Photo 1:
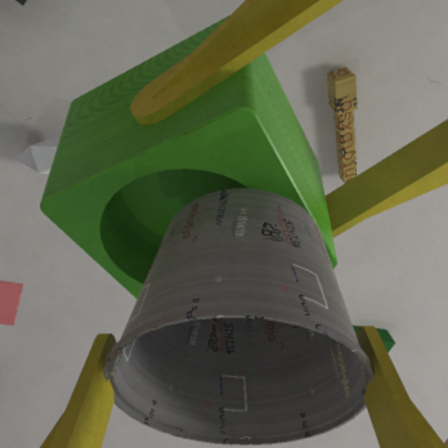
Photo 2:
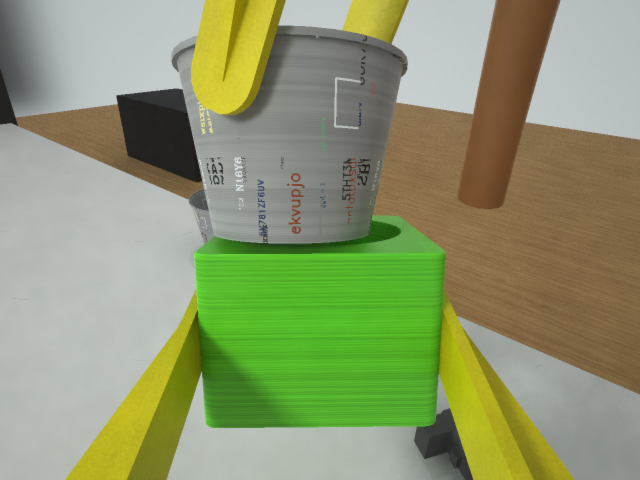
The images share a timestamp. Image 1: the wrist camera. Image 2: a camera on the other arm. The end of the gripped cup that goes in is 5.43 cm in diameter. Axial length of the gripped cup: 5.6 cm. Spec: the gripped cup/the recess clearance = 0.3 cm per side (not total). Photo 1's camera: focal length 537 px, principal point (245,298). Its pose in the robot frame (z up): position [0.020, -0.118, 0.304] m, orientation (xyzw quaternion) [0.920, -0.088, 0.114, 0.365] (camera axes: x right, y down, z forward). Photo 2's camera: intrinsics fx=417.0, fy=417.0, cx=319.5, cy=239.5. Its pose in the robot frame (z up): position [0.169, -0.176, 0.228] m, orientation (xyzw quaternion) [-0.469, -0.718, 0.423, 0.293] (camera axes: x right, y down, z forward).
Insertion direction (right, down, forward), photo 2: [0.00, 0.98, 0.20]
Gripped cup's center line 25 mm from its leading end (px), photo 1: (241,306)
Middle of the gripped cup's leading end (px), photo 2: (292,231)
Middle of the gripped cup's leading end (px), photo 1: (243,248)
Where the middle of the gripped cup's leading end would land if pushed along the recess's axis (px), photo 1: (243,244)
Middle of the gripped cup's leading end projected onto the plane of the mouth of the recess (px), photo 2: (292,236)
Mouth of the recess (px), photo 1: (189,239)
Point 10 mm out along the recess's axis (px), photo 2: (323,203)
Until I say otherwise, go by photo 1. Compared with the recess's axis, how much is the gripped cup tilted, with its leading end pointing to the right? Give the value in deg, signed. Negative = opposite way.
3
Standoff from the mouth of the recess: 2 mm
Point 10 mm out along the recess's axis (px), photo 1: (188,261)
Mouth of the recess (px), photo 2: (323,229)
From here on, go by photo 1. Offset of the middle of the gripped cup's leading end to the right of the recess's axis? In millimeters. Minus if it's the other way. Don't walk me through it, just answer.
19
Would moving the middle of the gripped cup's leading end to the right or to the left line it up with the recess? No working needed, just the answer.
Left
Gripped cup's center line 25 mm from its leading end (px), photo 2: (292,160)
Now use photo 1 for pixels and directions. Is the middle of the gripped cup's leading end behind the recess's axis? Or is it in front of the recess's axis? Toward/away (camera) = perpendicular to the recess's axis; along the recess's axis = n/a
Behind
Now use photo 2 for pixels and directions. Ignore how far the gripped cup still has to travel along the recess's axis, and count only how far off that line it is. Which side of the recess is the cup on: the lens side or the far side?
the lens side
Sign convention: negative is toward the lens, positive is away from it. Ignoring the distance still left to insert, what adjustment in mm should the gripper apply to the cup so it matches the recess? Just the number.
15
